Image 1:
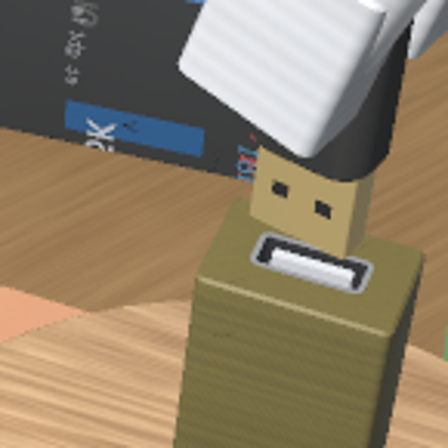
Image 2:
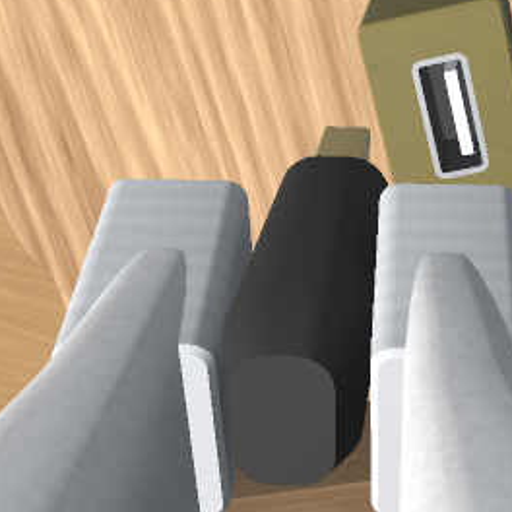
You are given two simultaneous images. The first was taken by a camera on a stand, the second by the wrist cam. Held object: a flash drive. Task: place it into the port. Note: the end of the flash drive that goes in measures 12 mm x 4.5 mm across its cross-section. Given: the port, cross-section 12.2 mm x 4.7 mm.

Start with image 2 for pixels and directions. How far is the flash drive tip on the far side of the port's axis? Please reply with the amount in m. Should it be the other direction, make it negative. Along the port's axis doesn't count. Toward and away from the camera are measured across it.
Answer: 0.0045
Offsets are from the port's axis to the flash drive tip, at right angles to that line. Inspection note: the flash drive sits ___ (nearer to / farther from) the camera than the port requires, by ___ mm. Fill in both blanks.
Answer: Farther from, 4.5 mm
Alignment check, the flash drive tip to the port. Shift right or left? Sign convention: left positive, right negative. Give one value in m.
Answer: -0.0094
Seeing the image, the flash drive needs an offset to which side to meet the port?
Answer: The right
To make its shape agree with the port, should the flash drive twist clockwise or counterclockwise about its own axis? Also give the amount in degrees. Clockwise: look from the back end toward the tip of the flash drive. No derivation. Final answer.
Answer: counterclockwise, 14°
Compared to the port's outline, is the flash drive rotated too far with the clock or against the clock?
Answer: with
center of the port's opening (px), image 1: [311, 263]
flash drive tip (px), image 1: [305, 228]
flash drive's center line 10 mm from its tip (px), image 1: [317, 157]
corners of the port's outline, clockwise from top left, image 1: [267, 235], [368, 265], [357, 291], [254, 260]
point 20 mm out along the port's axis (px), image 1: [335, 128]
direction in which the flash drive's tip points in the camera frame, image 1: [-0.05, 0.76, 0.65]
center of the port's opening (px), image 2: [450, 117]
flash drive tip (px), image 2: [347, 183]
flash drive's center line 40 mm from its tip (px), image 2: [298, 366]
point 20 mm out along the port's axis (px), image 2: [446, 178]
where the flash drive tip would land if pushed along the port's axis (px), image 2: [359, 141]
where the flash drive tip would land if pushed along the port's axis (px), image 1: [290, 321]
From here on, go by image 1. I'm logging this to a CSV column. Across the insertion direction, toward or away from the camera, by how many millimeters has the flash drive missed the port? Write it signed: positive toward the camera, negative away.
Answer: 10.4
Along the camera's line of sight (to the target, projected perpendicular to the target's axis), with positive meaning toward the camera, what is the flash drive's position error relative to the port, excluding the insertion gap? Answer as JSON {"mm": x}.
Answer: {"mm": 10.4}
